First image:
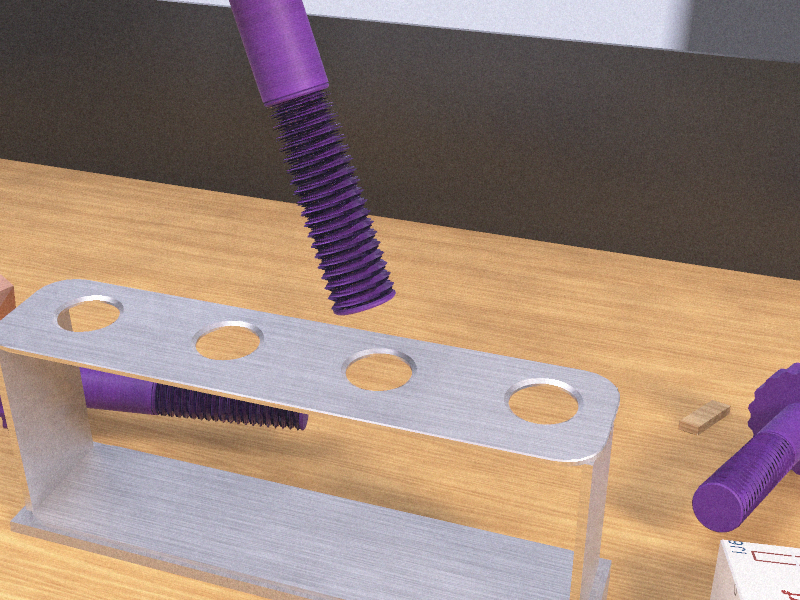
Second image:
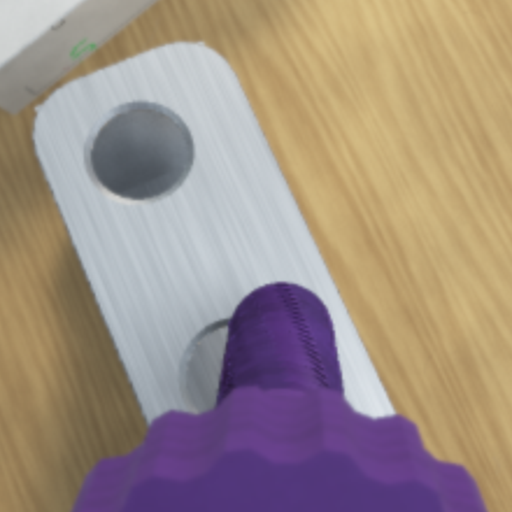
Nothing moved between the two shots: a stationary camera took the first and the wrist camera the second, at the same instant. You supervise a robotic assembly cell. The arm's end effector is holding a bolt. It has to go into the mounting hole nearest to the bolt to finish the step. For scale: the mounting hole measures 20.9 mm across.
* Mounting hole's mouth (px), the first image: [378, 369]
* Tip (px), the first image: [365, 304]
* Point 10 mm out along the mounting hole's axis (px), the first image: [378, 342]
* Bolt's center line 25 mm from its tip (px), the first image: [338, 223]
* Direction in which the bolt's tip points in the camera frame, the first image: [0.30, 0.93, 0.20]
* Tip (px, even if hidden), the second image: [281, 332]
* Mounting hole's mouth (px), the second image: [236, 374]
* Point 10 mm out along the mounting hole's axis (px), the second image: [235, 367]
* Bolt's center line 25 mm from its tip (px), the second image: [280, 372]
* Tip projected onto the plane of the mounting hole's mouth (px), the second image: [278, 356]
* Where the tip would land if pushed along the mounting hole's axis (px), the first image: [367, 385]
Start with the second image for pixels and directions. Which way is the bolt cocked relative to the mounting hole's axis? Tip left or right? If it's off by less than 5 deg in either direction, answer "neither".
neither
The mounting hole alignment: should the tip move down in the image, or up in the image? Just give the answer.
Down
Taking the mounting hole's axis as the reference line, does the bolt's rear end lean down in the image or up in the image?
Down
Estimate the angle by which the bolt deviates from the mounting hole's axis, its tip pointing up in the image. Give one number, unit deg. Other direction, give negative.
25.2
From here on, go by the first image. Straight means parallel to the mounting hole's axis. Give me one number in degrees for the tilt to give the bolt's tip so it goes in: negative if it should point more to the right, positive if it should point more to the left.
+16.4°
